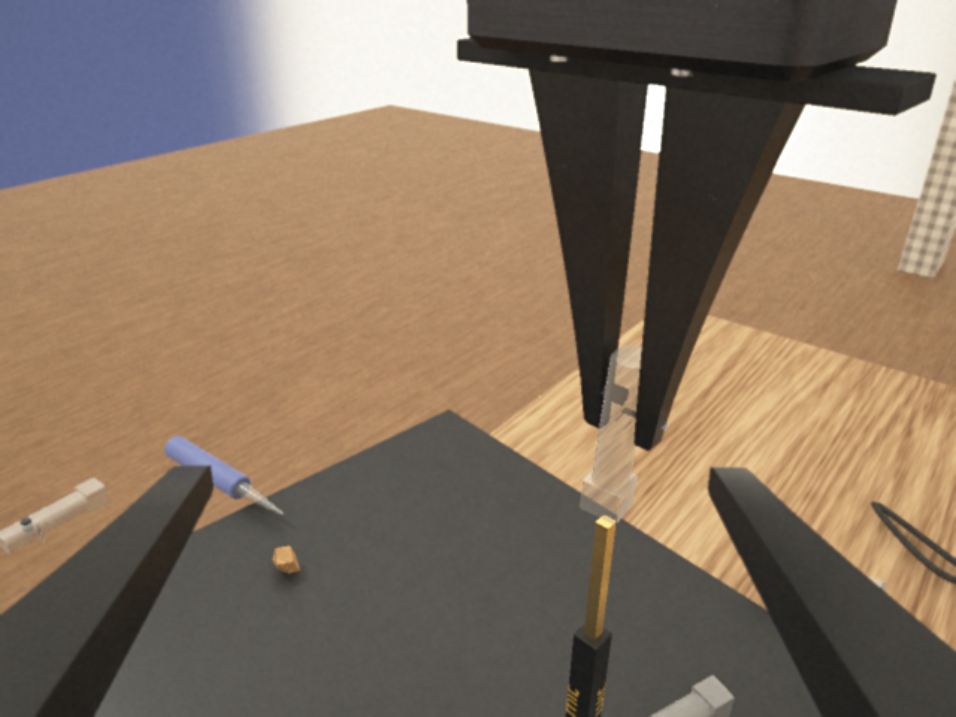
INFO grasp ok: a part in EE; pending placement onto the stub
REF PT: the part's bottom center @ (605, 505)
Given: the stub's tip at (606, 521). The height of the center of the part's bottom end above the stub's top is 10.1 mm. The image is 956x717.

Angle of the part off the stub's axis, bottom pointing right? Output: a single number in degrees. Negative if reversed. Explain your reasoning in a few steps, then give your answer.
Bottom at (605, 505)
50 mm back along its center line: (627, 385)
If it were straight, that would be at (620, 382)
The difference has a component of 7.4 px right
At about 3.24 px/mm, that's 7.4 / 3.24 = 2.3 mm
Its rear end leans asin(2.3 / 50) = 3° that way, so its bottom points left
Final answer: -3

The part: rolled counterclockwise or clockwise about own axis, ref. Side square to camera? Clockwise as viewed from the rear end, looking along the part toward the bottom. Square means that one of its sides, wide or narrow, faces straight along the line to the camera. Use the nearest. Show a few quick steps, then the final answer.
Across its bottom, its midline runs from (587, 497) to (624, 514)
Square to the camera, that would run from (585, 501) to (626, 510)
So it's rolled about 21° clockwise
Final answer: clockwise

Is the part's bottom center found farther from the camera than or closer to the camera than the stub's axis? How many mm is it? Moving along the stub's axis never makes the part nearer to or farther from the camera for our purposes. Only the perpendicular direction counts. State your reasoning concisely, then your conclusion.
Bottom at (605, 505), stub at (606, 521)
Gap along the axis ≈ 10.1 mm
Pushed straight on, it lands at (603, 527)
Its miss has a component of 6.6 px closer to the camera
Scale that way ≈ 1.88 px/mm
Offset = 6.6 / 1.88 = 3.5 mm
Final answer: 3.5 mm closer

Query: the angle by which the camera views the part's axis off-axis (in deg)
49

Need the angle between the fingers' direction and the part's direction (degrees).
4

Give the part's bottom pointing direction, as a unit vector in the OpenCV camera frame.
[-0.05, 0.85, 0.52]
